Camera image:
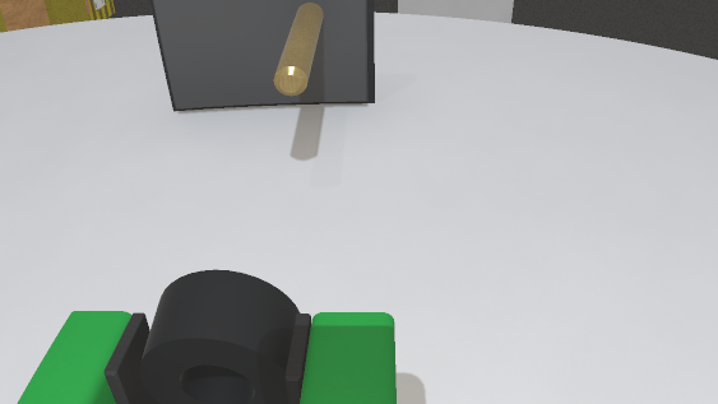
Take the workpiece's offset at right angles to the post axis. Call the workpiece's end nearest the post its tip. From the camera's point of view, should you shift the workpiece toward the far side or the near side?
The far side
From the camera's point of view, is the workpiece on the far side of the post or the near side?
The near side
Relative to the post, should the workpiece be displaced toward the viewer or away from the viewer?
Away from the viewer
